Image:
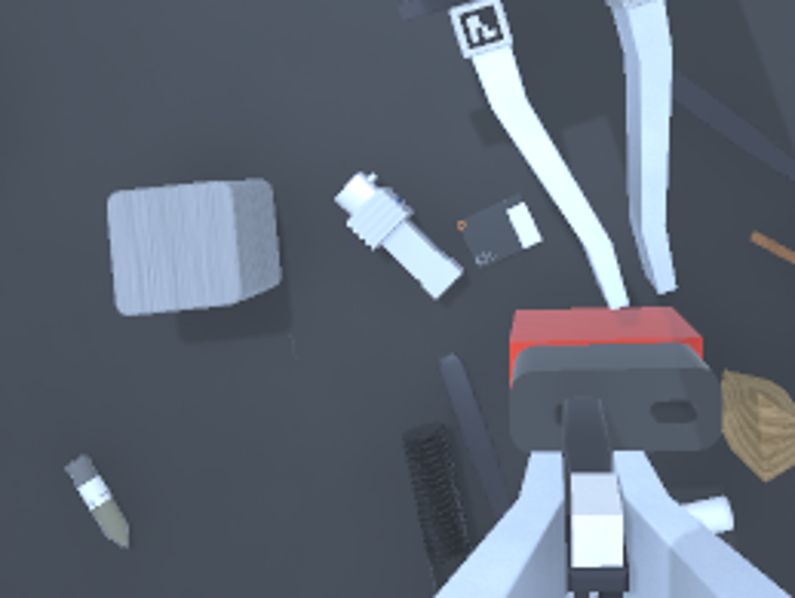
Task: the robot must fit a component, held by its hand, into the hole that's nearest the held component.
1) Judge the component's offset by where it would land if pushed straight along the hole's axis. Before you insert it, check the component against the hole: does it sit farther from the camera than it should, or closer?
Closer
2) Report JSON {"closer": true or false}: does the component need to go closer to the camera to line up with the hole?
{"closer": false}
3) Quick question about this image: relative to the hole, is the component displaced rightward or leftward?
It's displaced rightward.
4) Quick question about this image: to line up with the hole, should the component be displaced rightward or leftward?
It should be displaced leftward.
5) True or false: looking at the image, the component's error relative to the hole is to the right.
True
